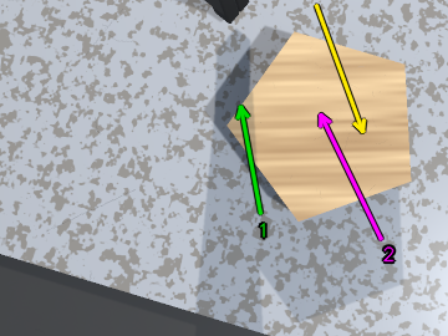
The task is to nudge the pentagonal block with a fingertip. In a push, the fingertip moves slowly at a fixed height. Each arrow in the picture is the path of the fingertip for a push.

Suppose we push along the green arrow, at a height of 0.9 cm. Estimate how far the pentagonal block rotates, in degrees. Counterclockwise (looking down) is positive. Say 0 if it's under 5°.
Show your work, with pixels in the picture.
The push goes from (260, 213) to (240, 107).
In the picture, it goes mostly up.
The center of mass is at (324, 125).
The push's line passes left of the center of mass.
Pushing up, left of the center of mass, turns it clockwise.
Answer: -21
